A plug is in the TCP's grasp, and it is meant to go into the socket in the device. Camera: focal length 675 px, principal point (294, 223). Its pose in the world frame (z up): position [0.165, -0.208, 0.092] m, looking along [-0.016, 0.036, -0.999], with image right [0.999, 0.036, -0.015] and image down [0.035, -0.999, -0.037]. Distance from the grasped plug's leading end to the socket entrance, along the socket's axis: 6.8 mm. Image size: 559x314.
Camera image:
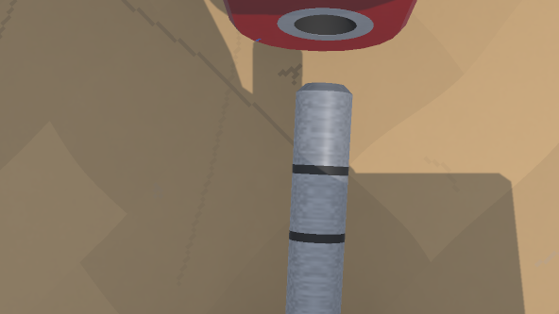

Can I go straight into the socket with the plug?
Not yet. Swing the plug's tail end 7° toward the camera, pivoting on its tip. Then push it straight in.

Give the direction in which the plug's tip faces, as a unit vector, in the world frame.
[0.01, 0.99, 0.12]

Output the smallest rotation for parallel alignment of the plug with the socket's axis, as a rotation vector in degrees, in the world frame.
[-7, 0, 1]

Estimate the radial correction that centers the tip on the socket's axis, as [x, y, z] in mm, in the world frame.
[-0.2, 0.0, 0.1]
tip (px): (324, 85)
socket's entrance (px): (325, 25)
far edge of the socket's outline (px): (324, 35)
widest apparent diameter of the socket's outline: 63 px
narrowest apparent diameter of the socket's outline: 21 px
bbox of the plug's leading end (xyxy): [305, 82, 344, 87]
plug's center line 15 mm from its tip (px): (317, 218)
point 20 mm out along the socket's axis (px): (319, 202)
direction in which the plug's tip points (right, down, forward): [0.05, -1.00, -0.09]
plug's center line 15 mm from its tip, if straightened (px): (320, 218)
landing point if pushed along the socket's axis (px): (326, 25)
